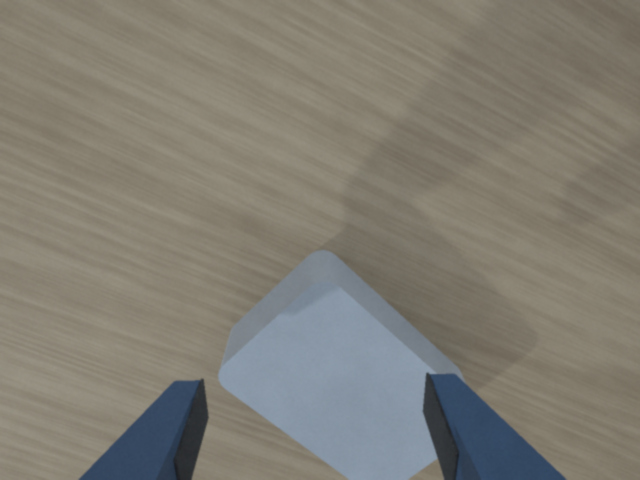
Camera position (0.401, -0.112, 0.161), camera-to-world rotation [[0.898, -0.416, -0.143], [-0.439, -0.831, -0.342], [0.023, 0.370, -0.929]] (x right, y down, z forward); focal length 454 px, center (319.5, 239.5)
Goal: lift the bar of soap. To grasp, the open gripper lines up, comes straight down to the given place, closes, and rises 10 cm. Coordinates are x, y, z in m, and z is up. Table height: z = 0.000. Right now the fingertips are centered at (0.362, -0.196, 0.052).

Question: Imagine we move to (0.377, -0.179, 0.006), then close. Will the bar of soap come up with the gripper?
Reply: No
